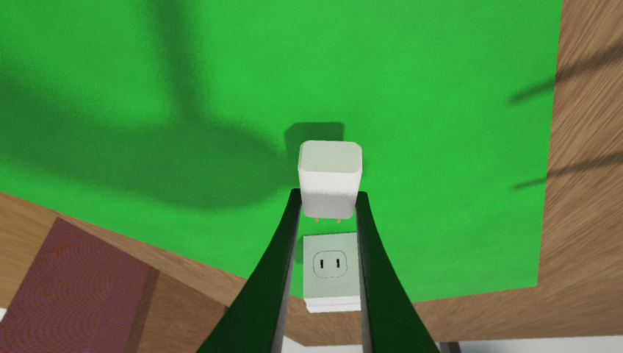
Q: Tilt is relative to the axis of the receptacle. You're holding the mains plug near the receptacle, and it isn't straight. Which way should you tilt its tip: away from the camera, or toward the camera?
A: toward
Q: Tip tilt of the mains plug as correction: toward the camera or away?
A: As correction, the tip should be tilted 4° toward the camera.
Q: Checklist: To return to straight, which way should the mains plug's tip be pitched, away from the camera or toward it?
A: The tip should be pitched 4° toward the camera.
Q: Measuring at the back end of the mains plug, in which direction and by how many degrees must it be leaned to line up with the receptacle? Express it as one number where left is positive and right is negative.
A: +6°
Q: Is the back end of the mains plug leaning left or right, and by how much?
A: Right, 6°
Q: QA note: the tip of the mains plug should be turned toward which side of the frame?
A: Right
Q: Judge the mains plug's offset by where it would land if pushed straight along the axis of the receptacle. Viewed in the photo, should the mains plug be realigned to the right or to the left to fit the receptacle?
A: Left
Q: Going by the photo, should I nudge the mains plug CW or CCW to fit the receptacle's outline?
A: Nudge it 5° CCW.
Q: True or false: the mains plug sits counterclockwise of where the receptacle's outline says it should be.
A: False.
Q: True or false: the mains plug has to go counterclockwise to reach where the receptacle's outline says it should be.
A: True.
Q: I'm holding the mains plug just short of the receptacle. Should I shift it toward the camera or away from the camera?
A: I should shift it toward the camera.
